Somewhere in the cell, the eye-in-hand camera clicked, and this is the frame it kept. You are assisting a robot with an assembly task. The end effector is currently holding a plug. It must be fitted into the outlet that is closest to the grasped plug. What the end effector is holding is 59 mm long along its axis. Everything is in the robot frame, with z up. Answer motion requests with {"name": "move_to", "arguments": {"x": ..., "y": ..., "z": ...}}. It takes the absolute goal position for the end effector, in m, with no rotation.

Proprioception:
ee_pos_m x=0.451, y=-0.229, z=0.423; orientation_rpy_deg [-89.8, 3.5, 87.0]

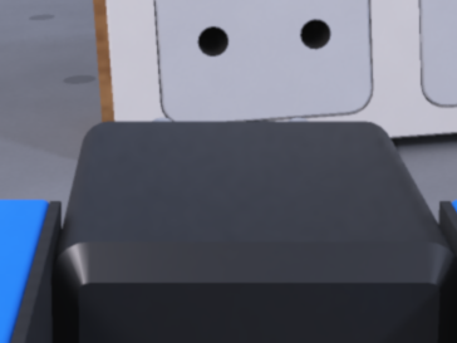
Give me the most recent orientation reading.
[-89.8, 3.5, 87.0]
